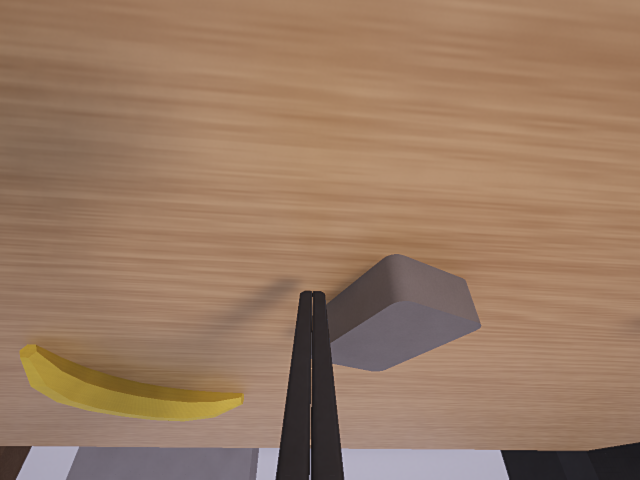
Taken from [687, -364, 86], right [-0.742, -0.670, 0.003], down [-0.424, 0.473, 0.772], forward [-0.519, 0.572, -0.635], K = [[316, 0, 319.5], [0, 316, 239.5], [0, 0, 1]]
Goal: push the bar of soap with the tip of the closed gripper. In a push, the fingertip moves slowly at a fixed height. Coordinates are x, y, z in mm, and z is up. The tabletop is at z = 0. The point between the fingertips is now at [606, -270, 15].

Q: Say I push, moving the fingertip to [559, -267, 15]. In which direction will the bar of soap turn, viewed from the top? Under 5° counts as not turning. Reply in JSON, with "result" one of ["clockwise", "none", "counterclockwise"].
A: {"result": "none"}

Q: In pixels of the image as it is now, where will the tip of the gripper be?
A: [376, 325]

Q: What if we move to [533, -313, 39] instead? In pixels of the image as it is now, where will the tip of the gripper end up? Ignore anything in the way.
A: [501, 360]

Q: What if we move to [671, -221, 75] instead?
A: [47, 454]

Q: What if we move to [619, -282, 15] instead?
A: [308, 271]
